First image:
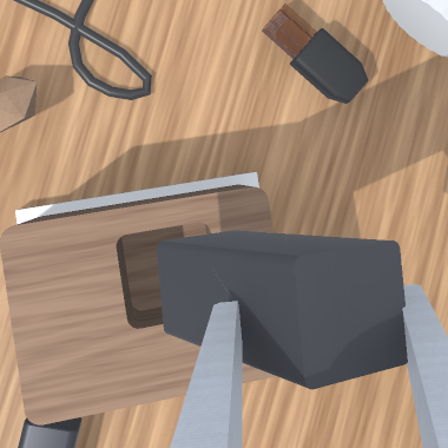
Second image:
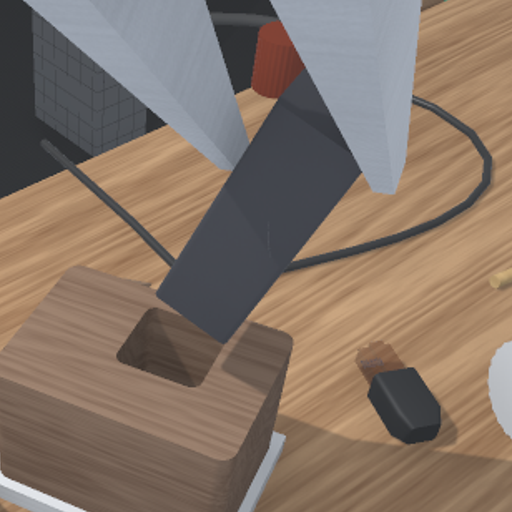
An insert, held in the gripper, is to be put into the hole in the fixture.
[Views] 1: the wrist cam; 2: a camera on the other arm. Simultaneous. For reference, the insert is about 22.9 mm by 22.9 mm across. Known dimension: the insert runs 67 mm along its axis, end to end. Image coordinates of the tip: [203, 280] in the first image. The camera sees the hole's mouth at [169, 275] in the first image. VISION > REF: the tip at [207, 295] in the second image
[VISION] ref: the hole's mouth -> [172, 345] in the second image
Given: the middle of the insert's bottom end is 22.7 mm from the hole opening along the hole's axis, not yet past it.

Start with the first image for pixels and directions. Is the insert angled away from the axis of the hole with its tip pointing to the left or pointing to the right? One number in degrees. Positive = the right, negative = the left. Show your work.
Tip at [203, 280]
50 mm back along its center line: [305, 301]
If it were straight, that would be at [216, 316]
The difference has a component of 90.8 px to the right
At about 5.15 px/mm, that's 90.8 / 5.15 = 17.6 mm
Its back end leans asin(17.6 / 50) = 21° that way, so its tip points to the left
Answer: -21

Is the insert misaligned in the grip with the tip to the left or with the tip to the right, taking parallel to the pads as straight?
Left

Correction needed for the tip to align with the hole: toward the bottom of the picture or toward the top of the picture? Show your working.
Tip at [203, 280], hole at [169, 275]
Gap along the axis ≈ 22.7 mm
Pushed straight in, it lands at [199, 270]
Its miss has a component of 4.4 px toward the top of the picture
Scale that way ≈ 3.61 px/mm
Offset = 4.4 / 3.61 = 1.2 mm
Answer: Down

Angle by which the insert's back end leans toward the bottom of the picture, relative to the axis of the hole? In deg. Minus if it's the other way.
-2

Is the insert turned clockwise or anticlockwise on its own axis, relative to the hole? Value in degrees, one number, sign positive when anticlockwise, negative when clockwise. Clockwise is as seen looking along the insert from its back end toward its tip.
-4

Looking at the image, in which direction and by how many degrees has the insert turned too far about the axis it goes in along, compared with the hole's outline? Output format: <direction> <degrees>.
clockwise 4
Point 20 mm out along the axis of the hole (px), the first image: [169, 285]
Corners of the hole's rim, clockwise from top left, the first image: [114, 236], [208, 220], [223, 312], [128, 330]
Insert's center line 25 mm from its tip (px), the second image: [250, 235]
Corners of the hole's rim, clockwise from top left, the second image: [150, 305], [231, 332], [197, 390], [112, 359]
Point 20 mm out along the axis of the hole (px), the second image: [178, 293]
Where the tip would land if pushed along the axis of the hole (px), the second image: [199, 355]

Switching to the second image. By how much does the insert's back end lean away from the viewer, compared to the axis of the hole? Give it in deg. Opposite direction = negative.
-8

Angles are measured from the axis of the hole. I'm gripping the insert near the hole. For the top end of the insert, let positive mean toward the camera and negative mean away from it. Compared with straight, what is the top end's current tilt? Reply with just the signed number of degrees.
8

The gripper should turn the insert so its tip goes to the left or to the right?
So the tip goes to the right.
